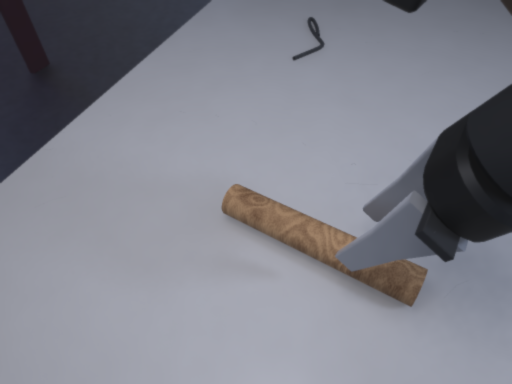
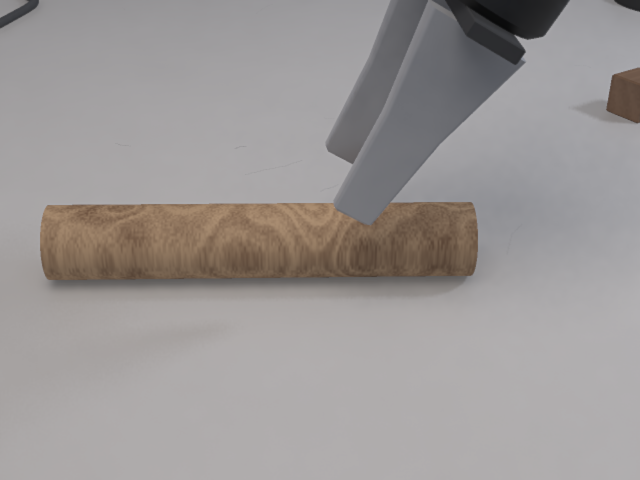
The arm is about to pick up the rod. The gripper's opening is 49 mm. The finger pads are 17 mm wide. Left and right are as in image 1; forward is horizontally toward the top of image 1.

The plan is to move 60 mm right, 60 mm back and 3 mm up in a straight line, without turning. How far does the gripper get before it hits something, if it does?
All the way
